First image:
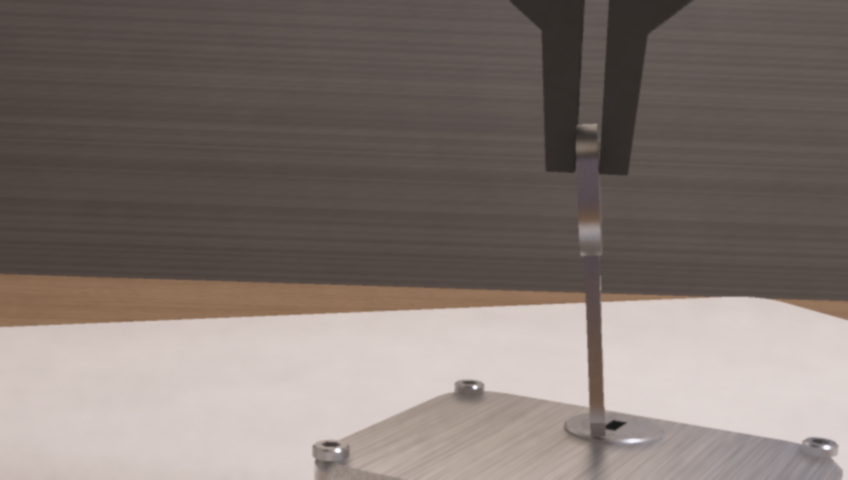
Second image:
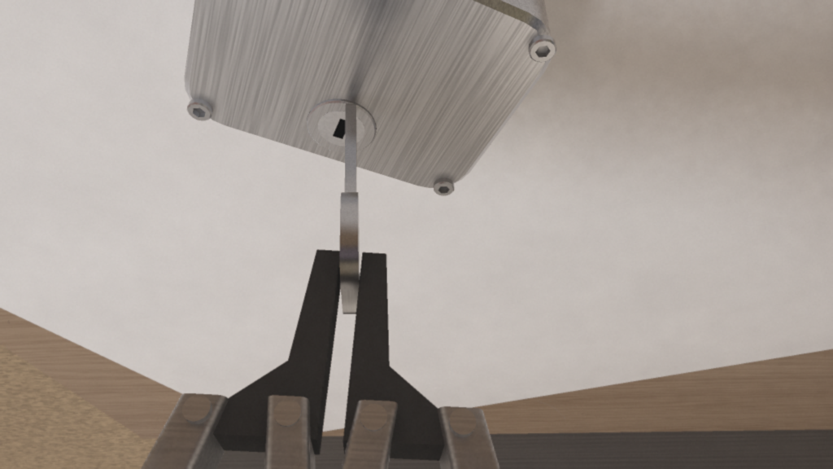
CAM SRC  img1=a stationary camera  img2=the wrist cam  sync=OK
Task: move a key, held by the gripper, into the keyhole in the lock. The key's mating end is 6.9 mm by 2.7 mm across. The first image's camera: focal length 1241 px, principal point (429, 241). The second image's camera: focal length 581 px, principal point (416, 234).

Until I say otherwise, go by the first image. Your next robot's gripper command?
Swing the key's back end 5 degrees to the right and 3 degrees nearer to the camera, pivoting on its leading end. Roll it 20 degrees clockwise, as seen from its back end. Shift the key 2.9 mm to the right and 8.4 mm further from the camera. Then guide it straight in.
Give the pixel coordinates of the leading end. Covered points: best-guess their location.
(598, 434)
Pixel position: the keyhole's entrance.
(614, 425)
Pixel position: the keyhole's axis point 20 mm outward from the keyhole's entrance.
(620, 323)
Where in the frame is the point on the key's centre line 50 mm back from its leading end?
(588, 165)
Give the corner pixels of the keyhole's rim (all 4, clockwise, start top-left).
(600, 428), (613, 420), (627, 422), (615, 431)
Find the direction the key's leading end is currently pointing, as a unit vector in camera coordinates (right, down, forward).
[0.04, 1.00, 0.06]
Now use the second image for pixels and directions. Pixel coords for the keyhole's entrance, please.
(341, 128)
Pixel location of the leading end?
(351, 106)
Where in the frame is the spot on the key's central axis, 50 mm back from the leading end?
(350, 271)
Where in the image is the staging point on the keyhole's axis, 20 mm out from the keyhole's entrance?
(333, 182)
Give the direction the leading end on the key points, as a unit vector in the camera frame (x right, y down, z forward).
[-0.06, -0.83, 0.55]
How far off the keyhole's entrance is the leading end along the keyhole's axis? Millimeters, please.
0.3 mm
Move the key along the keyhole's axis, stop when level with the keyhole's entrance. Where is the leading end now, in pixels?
(351, 105)
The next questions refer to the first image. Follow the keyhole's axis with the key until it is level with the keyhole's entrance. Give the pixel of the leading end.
(598, 436)
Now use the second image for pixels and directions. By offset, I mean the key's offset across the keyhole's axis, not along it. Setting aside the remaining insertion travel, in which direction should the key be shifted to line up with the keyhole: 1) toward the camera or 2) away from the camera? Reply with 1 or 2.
2
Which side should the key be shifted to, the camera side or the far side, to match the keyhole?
The far side, 8.7 mm.
